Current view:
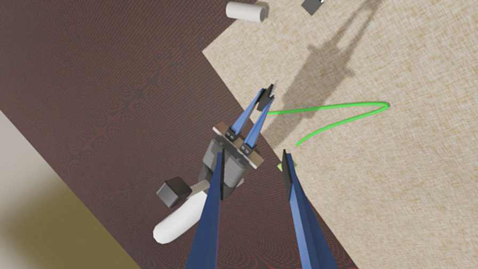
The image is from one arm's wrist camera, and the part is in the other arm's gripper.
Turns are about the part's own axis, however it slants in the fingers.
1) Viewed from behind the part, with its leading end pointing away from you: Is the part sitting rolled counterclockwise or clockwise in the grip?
clockwise
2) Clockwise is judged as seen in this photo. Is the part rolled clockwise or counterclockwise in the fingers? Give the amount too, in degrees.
24° counterclockwise
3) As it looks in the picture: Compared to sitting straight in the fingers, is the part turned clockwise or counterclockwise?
counterclockwise
